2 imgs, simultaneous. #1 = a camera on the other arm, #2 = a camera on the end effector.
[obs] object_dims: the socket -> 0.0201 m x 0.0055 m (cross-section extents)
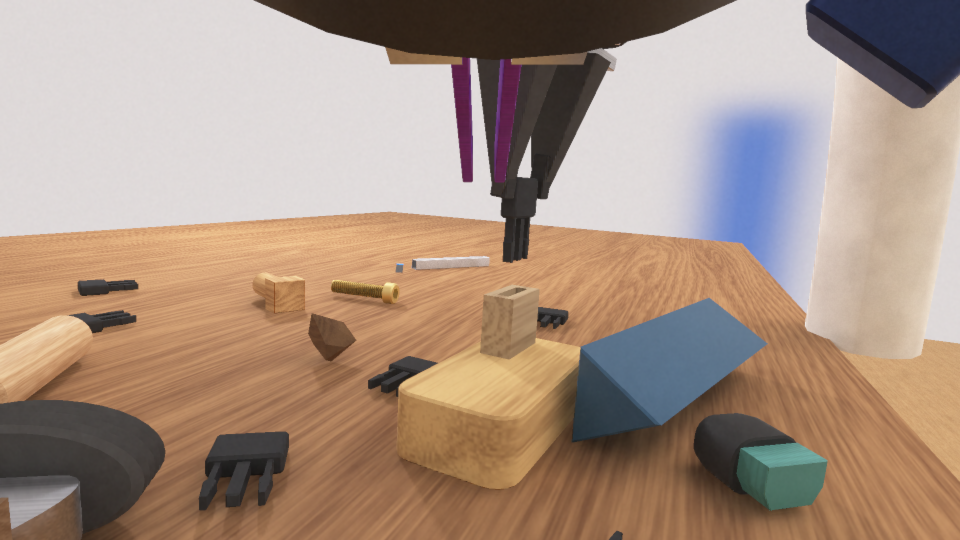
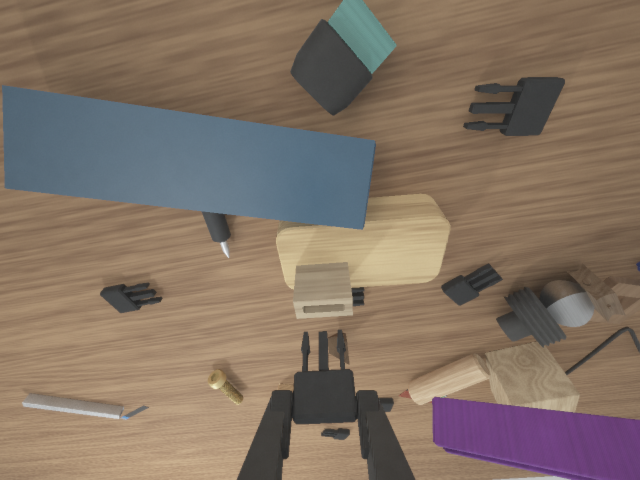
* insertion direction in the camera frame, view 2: [-0.01, -0.61, 0.79]
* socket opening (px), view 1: (512, 291)
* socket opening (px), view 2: (323, 308)
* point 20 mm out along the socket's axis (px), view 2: (324, 346)
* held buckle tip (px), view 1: (515, 260)
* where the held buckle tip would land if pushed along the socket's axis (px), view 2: (322, 308)
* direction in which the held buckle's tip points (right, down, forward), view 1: [-0.06, 0.98, 0.17]
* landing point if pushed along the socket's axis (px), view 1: (513, 291)
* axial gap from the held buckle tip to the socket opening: 0.013 m
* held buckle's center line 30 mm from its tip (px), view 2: (324, 407)

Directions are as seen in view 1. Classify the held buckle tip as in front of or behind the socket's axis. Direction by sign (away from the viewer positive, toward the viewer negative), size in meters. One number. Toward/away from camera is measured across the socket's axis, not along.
0.001
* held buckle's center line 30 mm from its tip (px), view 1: (520, 187)
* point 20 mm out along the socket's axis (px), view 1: (516, 244)
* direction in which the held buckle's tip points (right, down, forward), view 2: [-0.01, -0.61, 0.79]

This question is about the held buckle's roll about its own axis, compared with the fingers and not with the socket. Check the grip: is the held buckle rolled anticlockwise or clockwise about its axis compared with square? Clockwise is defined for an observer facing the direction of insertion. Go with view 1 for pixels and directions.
anticlockwise
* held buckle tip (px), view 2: (323, 333)
